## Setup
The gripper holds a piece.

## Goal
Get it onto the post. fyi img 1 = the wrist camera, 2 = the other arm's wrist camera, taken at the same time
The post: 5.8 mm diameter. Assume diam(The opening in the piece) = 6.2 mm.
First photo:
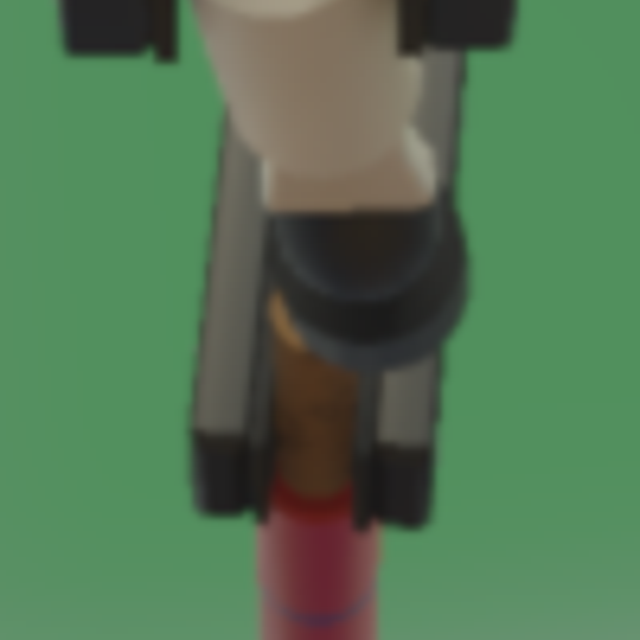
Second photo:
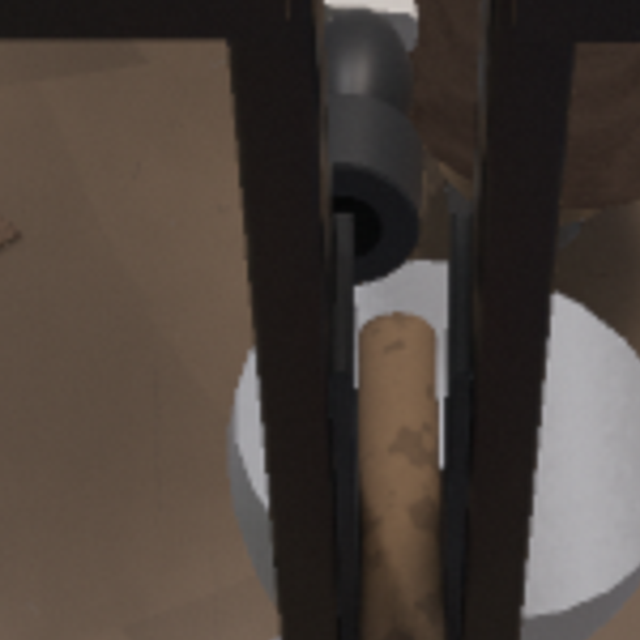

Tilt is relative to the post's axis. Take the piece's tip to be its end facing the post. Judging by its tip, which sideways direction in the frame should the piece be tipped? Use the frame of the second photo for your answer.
Right
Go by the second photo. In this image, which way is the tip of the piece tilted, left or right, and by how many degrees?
Left, 3 degrees
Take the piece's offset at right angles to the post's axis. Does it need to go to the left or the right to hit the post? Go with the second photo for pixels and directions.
right
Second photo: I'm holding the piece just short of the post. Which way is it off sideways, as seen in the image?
Left.
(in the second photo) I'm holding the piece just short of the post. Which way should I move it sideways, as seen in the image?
Right.
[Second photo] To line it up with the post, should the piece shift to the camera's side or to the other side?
the camera's side
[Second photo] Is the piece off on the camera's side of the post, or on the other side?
the other side
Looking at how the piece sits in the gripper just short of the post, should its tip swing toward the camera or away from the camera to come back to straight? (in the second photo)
Its tip should swing 9° away from the camera.
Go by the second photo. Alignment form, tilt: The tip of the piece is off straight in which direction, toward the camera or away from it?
The tip is off straight by 9° toward the camera.
